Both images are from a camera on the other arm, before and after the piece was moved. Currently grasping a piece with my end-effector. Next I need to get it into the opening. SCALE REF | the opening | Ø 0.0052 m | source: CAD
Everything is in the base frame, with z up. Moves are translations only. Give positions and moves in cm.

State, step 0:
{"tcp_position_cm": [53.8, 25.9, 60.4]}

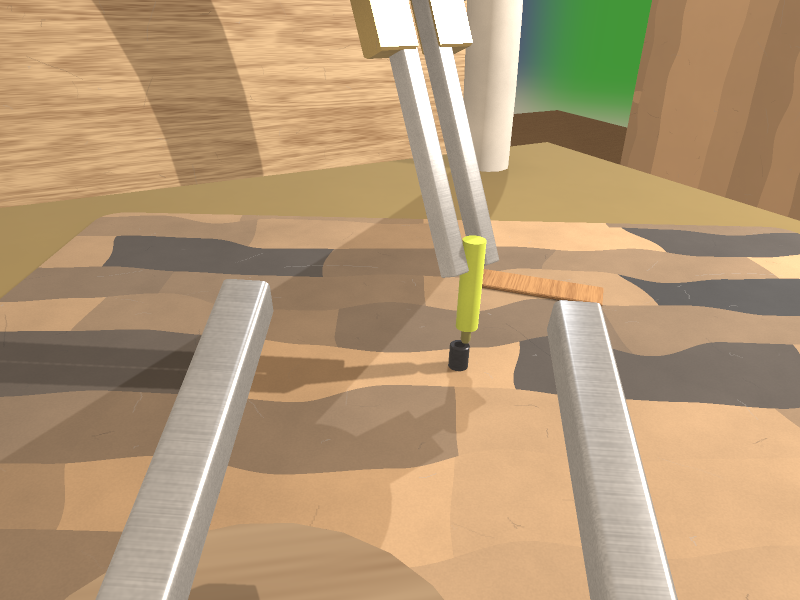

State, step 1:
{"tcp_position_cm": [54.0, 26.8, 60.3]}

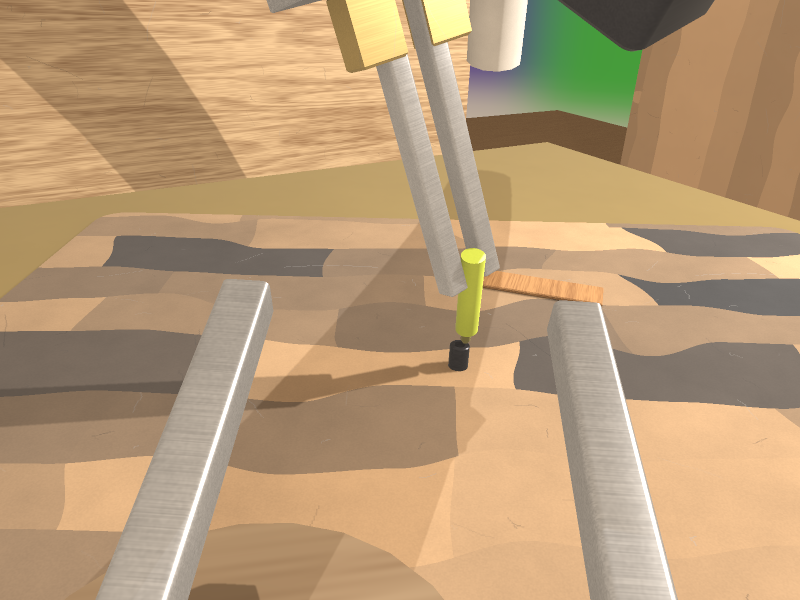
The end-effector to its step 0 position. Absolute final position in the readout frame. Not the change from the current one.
[53.8, 25.9, 60.4]
